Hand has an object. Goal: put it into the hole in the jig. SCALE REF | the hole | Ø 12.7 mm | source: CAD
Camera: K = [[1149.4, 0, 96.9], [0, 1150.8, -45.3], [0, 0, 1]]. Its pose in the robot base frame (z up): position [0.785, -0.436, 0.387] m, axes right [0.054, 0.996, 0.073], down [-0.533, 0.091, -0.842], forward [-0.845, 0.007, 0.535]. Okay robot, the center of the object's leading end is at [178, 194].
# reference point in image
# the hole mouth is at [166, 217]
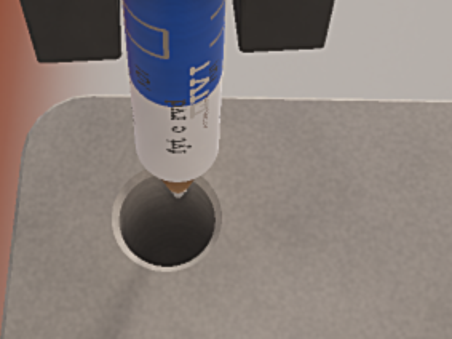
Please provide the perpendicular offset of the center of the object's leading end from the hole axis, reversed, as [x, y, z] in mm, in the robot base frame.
[-0.3, -1.6, -2.3]
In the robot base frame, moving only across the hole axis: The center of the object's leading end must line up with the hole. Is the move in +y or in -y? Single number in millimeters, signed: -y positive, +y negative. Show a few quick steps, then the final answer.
Move right ≈ -2.0 mm, along [0.16, 0.97, 0.19]
Move away from the camera ≈ -1.9 mm, along [-0.03, -0.19, 0.98]
y: -2.0 × 0.97 + -1.9 × -0.19 = -1.6 mm
=> 1.6
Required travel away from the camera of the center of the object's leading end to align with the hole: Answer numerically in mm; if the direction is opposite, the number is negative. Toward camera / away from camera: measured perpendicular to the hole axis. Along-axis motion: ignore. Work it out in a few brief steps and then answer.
Leading end at [178, 194], hole at [166, 217]
Gap along the axis ≈ 2.3 mm
Pushed straight in, it lands at [179, 200]
Its miss has a component of 14.2 px away from the camera
Scale that way ≈ 7.3 px/mm
Offset = 14.2 / 7.3 = 1.9 mm
=> -1.9
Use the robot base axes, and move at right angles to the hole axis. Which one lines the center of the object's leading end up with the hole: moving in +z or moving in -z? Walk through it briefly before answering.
Move right ≈ -2.0 mm, along [0.16, 0.97, 0.19]
Move away from the camera ≈ -1.9 mm, along [-0.03, -0.19, 0.98]
z: -2.0 × 0.19 + -1.9 × 0.98 = -2.2 mm
=> -z
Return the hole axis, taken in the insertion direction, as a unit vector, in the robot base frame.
[-0.99, 0.17, 0.00]
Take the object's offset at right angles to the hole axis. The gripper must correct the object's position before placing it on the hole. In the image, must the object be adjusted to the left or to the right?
To the left
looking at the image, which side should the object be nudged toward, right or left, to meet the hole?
left
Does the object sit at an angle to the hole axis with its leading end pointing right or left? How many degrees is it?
Left, 3°
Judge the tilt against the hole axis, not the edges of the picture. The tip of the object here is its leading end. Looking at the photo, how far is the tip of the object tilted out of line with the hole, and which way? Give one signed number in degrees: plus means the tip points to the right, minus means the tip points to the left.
-3°
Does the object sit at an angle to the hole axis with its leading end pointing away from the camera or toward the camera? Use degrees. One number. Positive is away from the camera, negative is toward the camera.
0
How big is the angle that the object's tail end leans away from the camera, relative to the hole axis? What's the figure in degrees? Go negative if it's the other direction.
0
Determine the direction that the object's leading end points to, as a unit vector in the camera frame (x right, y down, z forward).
[0.07, 0.55, 0.83]
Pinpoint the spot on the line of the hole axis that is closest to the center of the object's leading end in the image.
[165, 210]
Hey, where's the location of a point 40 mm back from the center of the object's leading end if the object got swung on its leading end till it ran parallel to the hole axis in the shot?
[156, 49]
